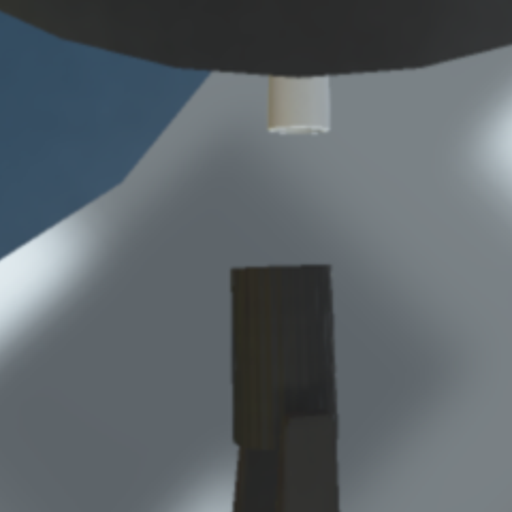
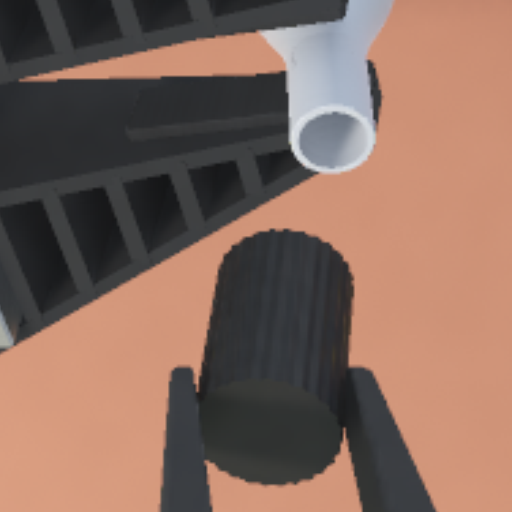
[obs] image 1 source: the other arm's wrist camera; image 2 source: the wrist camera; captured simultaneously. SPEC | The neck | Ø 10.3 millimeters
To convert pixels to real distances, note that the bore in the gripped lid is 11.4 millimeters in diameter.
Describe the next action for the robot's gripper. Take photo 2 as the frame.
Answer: Tilt the gripped lid's tail end 6° right, pivoting on its leading end. Move the gripped lid 7 mm right and 4 mm to the near side. Then slide it straight on.
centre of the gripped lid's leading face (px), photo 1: [281, 266]
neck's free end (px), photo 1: [298, 130]
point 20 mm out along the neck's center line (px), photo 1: [298, 251]
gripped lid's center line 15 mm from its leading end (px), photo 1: [283, 369]
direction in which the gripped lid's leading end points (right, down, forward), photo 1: [-0.03, -0.97, 0.23]
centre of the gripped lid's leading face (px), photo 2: [285, 282]
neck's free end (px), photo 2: [333, 140]
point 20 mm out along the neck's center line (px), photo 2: [342, 242]
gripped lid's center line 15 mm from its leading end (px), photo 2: [274, 370]
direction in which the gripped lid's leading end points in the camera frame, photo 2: [0.21, -0.61, 0.76]
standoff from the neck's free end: 22 mm
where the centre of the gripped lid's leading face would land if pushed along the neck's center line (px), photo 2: [280, 169]
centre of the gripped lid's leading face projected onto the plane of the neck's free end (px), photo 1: [281, 126]

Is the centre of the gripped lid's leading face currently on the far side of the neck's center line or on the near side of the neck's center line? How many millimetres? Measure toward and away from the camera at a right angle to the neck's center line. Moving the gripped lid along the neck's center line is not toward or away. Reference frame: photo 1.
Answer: near side, 7 mm
